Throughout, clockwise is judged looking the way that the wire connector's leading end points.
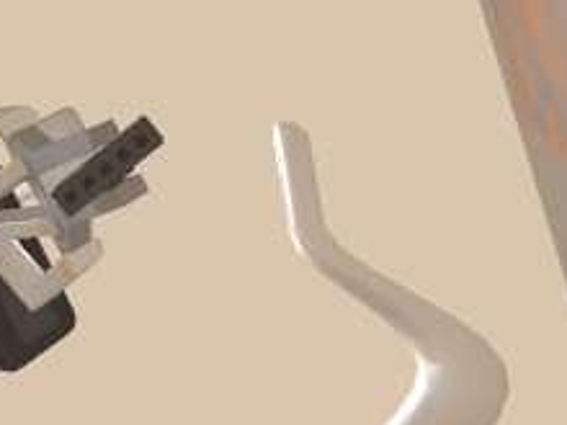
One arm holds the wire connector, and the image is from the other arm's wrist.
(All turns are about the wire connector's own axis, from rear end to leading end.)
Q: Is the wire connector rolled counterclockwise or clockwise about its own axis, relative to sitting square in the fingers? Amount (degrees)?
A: clockwise, 13°
